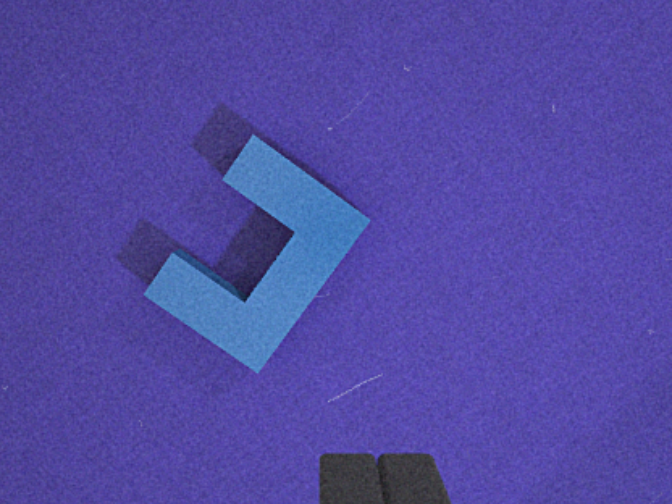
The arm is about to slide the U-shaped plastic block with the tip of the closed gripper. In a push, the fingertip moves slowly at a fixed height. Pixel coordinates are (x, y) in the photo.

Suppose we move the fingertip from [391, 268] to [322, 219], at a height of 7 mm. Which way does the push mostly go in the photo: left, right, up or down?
left

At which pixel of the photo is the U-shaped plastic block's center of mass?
[265, 261]

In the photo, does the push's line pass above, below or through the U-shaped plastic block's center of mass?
Above it

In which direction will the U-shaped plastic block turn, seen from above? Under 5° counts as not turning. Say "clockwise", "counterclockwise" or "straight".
counterclockwise
